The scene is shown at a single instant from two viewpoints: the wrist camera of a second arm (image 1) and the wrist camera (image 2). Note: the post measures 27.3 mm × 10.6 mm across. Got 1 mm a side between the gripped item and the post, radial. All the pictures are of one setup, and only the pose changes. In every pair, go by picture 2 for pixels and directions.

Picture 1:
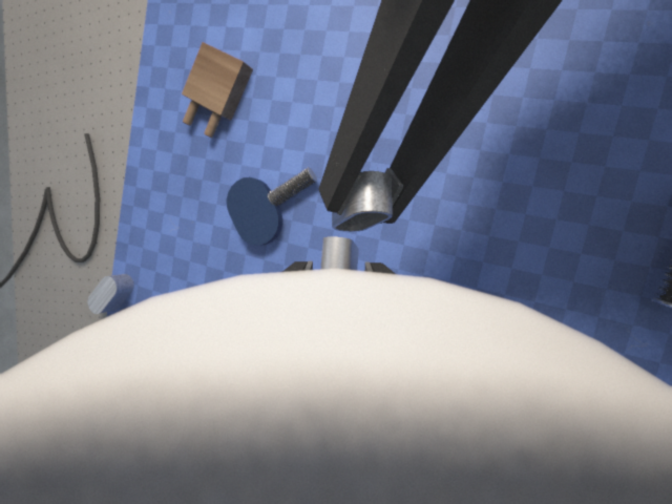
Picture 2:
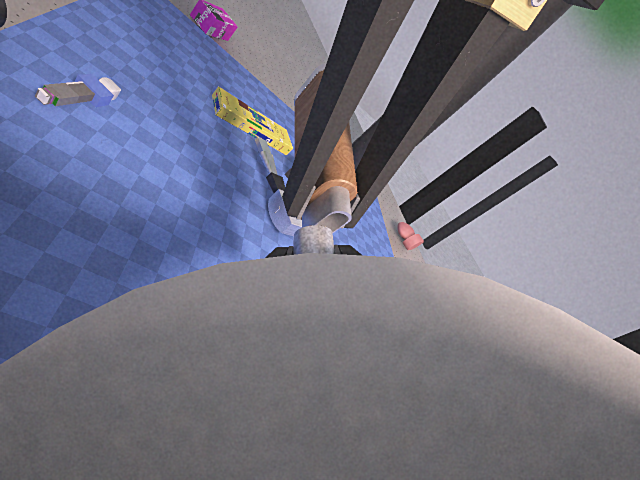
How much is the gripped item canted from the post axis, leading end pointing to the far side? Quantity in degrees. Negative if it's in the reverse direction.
-3.5
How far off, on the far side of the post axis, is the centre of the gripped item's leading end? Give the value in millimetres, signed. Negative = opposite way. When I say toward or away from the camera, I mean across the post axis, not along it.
-2
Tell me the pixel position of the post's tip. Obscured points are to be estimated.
(326, 227)
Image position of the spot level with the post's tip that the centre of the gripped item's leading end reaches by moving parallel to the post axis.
(311, 226)
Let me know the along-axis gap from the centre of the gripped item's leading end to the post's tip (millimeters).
9 mm

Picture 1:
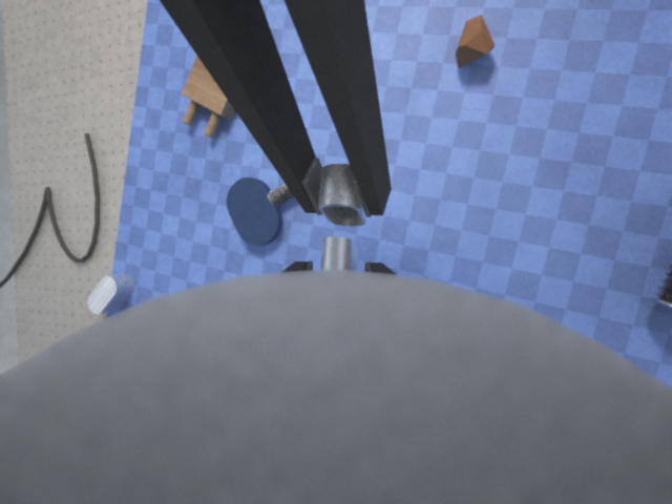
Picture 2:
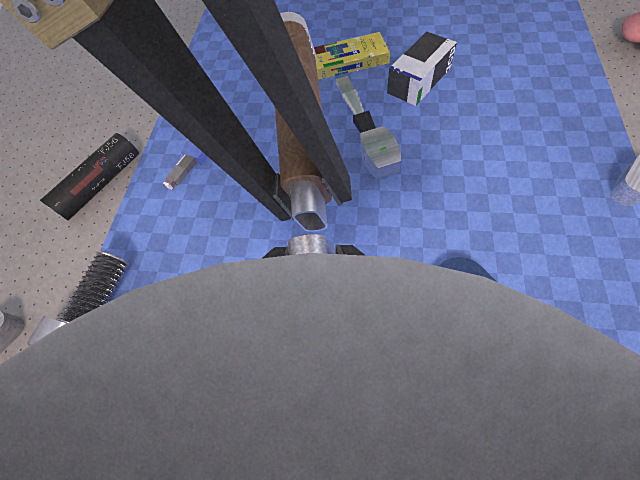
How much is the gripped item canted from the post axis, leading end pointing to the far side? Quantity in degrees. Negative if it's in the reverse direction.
0.0
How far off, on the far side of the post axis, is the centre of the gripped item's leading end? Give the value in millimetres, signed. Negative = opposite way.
-1
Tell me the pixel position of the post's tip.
(310, 222)
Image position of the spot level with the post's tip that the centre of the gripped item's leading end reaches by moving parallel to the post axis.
(310, 221)
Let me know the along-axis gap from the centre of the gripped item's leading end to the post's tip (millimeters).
10 mm

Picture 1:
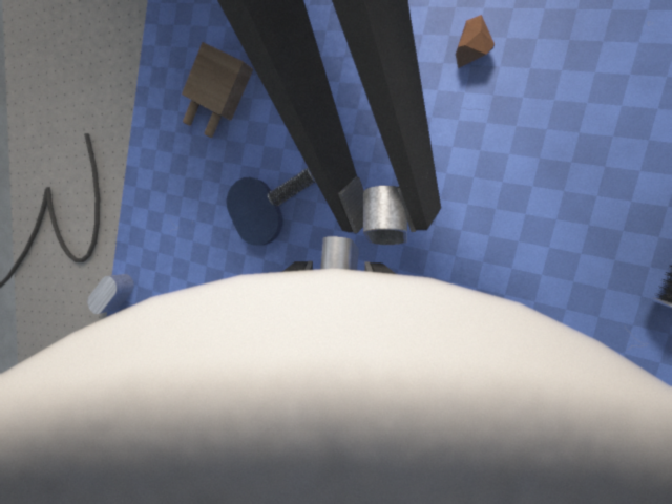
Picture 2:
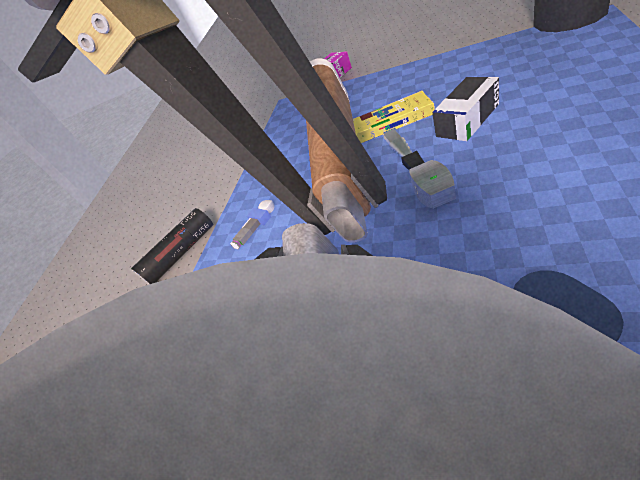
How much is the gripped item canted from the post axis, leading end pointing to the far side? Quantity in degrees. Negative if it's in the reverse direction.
+1.9
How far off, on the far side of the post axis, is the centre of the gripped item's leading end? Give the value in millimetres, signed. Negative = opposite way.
+6
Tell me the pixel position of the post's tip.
(346, 225)
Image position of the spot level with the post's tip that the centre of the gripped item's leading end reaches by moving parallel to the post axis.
(311, 238)
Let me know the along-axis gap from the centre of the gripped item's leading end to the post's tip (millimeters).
3 mm

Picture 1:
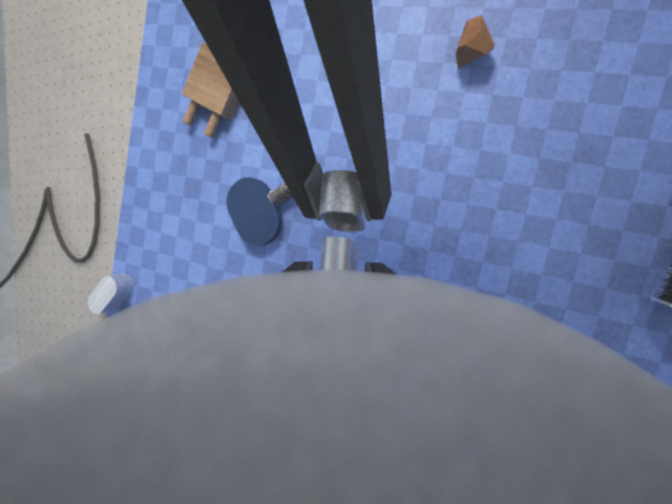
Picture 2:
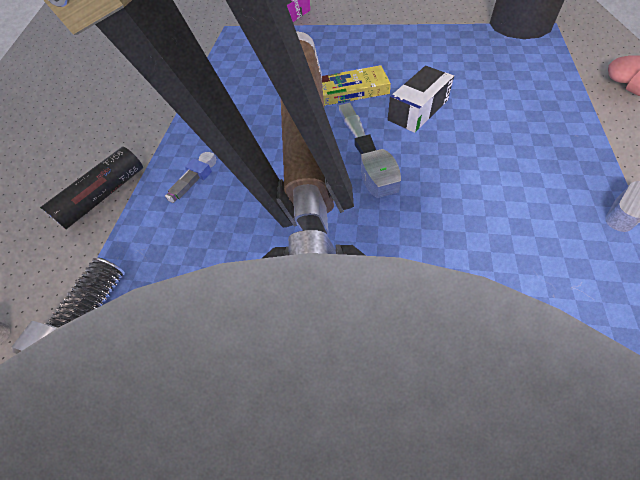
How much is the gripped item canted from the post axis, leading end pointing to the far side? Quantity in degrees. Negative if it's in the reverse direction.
0.0
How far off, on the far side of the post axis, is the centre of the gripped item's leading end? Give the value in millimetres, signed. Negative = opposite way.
-1
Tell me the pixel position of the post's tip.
(312, 227)
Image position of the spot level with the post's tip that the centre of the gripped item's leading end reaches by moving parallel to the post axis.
(312, 226)
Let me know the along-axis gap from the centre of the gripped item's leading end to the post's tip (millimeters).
8 mm
